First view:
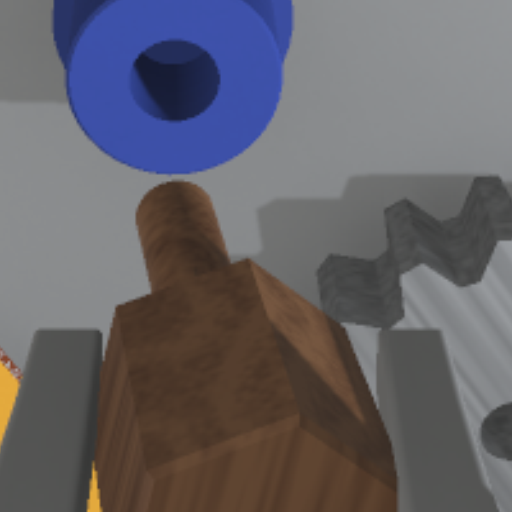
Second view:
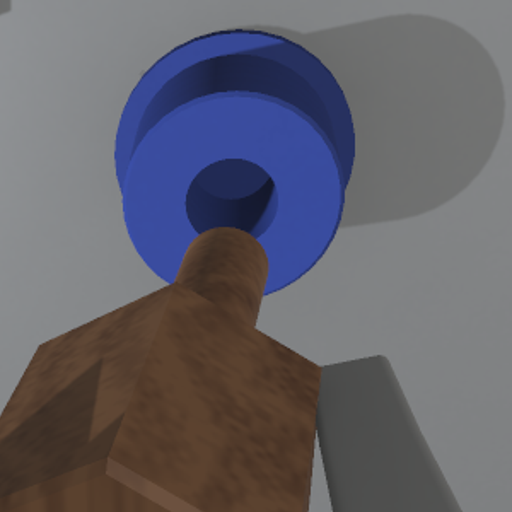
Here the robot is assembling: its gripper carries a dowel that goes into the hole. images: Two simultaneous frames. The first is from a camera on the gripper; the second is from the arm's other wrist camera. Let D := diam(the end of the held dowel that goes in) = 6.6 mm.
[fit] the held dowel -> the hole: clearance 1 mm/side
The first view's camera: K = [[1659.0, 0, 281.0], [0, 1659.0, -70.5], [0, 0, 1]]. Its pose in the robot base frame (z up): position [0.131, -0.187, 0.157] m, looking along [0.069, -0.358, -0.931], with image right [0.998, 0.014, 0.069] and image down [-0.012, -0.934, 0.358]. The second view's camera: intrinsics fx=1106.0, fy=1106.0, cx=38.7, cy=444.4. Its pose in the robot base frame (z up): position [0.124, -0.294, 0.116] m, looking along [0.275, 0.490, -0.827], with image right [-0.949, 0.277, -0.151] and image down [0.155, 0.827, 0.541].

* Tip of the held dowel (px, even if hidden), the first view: [173, 210]
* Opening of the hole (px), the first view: [174, 80]
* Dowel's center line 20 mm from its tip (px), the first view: [210, 348]
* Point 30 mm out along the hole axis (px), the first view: [177, 251]
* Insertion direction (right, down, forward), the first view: [-0.07, -0.36, 0.93]
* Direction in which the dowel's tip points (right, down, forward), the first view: [-0.20, -0.35, 0.92]
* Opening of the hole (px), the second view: [231, 203]
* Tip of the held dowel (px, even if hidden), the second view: [227, 262]
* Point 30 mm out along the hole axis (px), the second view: [228, 354]
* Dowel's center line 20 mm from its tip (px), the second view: [184, 396]
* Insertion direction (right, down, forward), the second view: [0.15, -0.54, 0.83]
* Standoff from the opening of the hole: 19.5 mm
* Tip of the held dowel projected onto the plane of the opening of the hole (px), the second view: [229, 177]
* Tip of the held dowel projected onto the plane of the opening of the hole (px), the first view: [171, 104]
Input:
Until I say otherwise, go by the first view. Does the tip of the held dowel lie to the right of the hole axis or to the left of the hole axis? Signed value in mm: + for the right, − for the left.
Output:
-0.3
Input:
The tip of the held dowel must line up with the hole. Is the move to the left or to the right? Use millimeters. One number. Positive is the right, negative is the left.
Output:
0.3
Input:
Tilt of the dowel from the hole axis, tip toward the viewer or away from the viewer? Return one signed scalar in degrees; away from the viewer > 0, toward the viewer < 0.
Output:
0
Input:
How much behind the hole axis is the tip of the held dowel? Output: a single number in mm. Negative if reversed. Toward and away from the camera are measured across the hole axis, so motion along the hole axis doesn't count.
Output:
2.5
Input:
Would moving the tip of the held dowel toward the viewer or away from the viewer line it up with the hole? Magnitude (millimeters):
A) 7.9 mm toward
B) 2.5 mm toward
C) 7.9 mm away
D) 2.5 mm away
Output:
B
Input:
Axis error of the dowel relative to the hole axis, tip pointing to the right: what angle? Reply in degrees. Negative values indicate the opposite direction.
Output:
-7
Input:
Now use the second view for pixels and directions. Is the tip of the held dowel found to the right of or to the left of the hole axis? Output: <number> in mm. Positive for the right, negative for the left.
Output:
-0.3
